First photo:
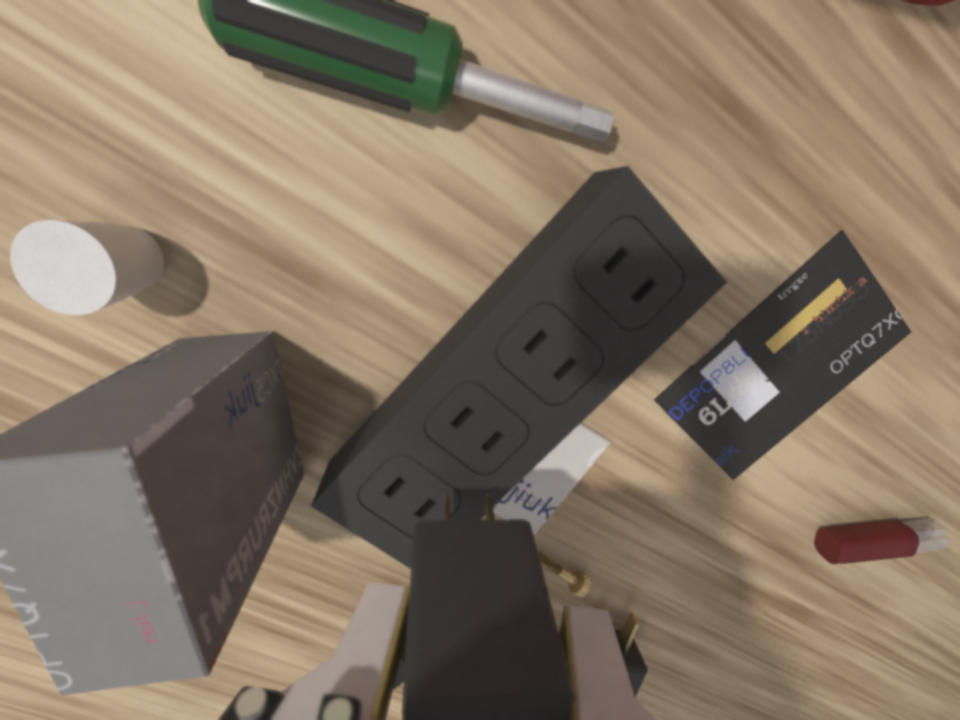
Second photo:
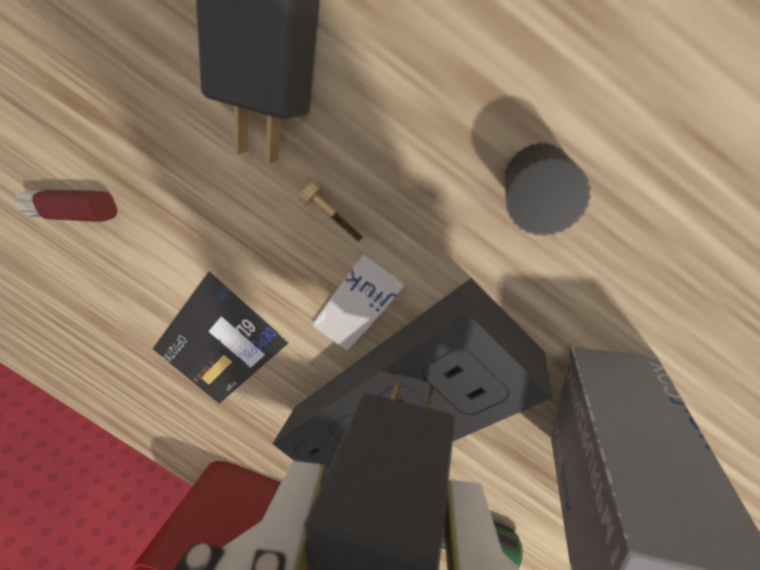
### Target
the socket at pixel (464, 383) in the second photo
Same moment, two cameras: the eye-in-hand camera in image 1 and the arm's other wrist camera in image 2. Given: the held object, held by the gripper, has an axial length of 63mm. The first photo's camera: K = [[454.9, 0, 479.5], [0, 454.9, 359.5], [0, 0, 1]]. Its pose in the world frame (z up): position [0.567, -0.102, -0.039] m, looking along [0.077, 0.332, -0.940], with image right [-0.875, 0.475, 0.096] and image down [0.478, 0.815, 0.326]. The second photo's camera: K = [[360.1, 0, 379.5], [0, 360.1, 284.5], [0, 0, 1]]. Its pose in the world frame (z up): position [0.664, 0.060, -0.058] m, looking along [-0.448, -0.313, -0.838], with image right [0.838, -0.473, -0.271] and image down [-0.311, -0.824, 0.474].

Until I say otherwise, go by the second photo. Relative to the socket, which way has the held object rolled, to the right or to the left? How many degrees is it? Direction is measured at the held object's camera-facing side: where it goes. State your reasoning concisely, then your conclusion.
Across its tip, its midline runs from (396, 385) to (433, 393)
Matched to the socket, that would run from (401, 376) to (427, 401)
So it's rolled about 40° to the left
Answer: left, 40°
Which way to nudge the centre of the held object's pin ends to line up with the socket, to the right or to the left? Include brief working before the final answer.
Tip at (414, 389), socket at (464, 383)
Gap along the axis ≈ 5.9 mm
Pushed straight in, it lands at (417, 378)
Its miss has a component of 47.0 px to the left
Scale that way ≈ 2.64 px/mm
Offset = 47.0 / 2.64 = 17.8 mm
Answer: right
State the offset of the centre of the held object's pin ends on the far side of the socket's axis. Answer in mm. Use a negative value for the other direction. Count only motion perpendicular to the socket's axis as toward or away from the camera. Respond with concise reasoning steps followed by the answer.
The second photo: tip at (414, 389), socket at (464, 383)
The first photo: tip at (467, 501), socket at (410, 498)
Let g be the gap along the axis, d the offset away from the second photo's camera, and s the offset to the right in the second photo
s ≈ -17.8 mm
In the second photo it looks 5.2 mm out along the axis: 0.69 g + 0.72 d + 0.06 s = 5.2
In the first photo it looks 0.3 mm out along the axis: 0.59 g - 0.81 d + 0.04 s = 0.3
Solving: g = 5.9 mm, d = 3.0 mm
Answer: 3.0
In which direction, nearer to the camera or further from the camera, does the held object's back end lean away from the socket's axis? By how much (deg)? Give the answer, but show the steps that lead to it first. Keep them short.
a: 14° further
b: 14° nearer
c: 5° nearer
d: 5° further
If it were straight, the held object would be seen about 46° from end-on
It's seen about 41° from end-on
Its back end leans 46 - 41 = 5° nearer to the camera, so its tip points further from the camera
Answer: c
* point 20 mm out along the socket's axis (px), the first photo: (406, 542)
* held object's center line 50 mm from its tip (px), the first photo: (481, 665)
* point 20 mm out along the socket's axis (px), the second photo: (459, 425)
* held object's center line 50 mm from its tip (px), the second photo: (380, 515)
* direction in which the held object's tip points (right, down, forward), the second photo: [0.26, -0.40, 0.88]
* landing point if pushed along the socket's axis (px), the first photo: (466, 490)
